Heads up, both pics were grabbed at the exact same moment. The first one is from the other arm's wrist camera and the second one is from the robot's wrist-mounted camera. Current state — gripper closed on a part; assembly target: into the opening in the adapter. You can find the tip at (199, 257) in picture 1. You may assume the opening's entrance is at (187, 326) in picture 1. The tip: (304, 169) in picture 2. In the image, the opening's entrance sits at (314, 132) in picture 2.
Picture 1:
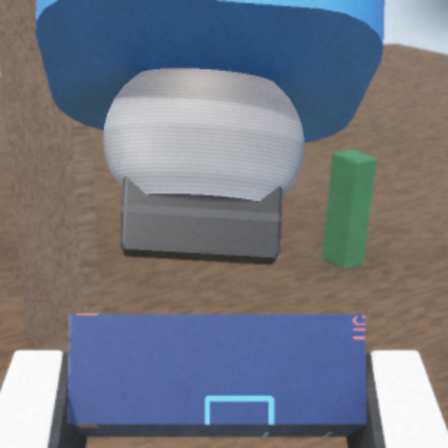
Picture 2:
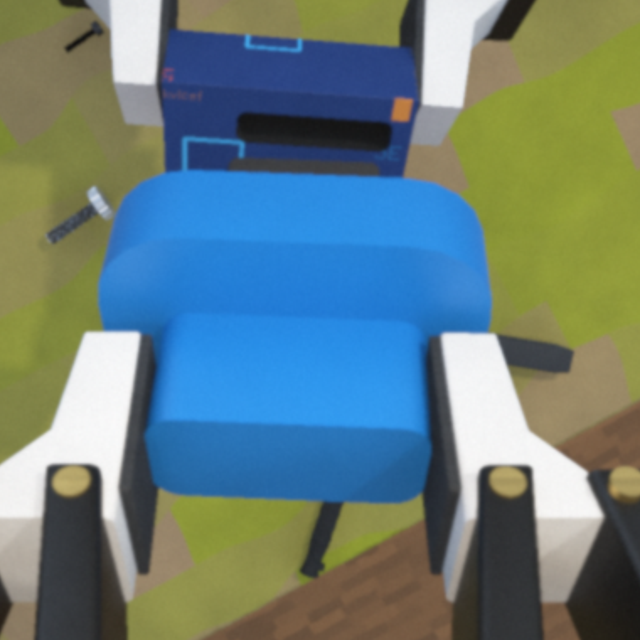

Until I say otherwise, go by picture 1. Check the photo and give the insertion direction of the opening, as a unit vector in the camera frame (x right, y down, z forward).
[0.00, 0.99, -0.10]

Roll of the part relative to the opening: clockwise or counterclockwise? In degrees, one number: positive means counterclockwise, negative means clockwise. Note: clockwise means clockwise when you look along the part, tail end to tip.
4

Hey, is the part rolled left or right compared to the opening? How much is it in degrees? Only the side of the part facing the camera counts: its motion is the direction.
4° right

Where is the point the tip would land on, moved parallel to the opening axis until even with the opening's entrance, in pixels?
(199, 326)

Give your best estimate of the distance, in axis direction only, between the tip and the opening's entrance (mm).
12

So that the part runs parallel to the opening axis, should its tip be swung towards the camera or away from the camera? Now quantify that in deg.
1° towards

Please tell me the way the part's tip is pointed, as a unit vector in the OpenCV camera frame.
[-0.04, 1.00, -0.09]

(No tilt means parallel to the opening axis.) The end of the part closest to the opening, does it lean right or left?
It leans left.

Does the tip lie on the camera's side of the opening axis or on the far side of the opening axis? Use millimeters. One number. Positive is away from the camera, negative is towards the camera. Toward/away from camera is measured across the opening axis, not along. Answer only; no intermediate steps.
-1

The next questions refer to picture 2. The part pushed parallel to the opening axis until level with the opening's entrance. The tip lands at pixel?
(303, 129)

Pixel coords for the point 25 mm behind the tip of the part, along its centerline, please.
(299, 260)

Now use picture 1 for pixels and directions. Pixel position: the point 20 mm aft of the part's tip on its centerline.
(204, 147)

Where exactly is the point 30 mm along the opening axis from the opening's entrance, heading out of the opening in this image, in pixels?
(188, 162)

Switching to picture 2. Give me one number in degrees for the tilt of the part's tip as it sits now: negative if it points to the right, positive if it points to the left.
-2°

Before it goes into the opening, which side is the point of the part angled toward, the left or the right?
It's angled toward the right.
